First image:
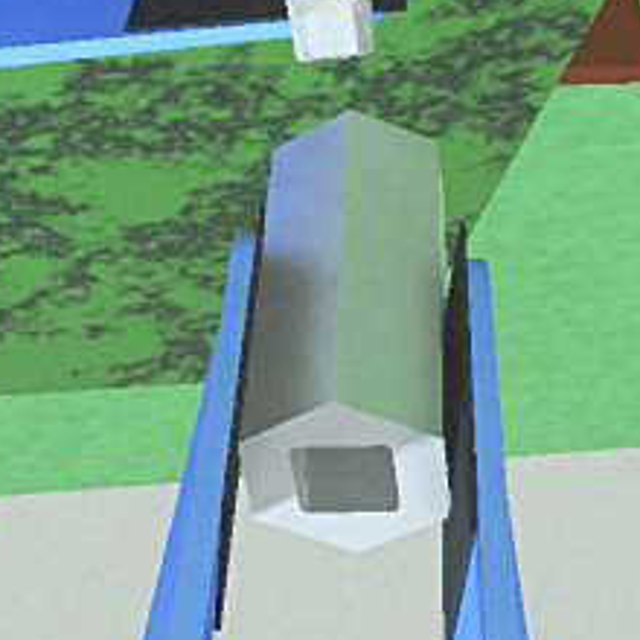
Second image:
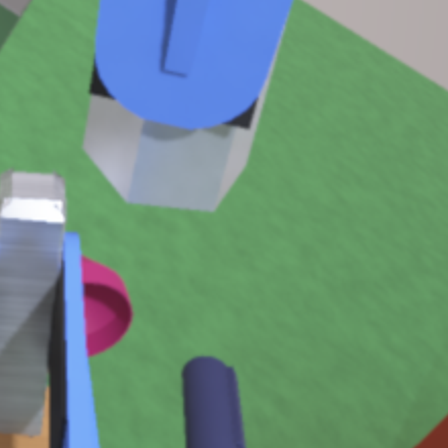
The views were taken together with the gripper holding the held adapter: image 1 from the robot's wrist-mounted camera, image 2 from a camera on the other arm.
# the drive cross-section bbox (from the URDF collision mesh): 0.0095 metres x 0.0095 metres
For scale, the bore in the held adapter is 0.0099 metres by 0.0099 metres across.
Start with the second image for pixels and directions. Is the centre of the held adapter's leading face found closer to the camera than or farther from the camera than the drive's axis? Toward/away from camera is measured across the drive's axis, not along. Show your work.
The second image: leading end at [163, 158], drive at [33, 186]
The first image: leading end at [360, 179], drive at [331, 34]
Let g be the gap along the axis, d the offset away from the second image's camera, and s the offset to the right in the second image
s ≈ 17.4 mm
In the second image it looks 5.7 mm out along the axis: 0.77 g + 0.63 d - 0.05 s = 5.7
In the first image it looks 3.2 mm across the axis (right is positive): 1.0 d - 0.01 s = 3.2
Solving: g = 5.8 mm, d = 3.4 mm
Final answer: farther

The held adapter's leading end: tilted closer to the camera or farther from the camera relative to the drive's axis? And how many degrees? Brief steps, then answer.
If it were straight, the held adapter would be seen about 53° from end-on
It's seen about 50° from end-on
Its back end leans 53 - 50 = 3° closer to the camera, so its leading end points farther from the camera
Final answer: 3° farther
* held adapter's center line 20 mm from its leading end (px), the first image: [353, 306]
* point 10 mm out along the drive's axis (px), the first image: [331, 85]
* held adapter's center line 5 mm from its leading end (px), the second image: [169, 130]
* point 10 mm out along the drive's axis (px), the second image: [38, 128]
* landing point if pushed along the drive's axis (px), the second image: [158, 189]
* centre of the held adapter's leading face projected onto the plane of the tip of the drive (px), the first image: [358, 149]
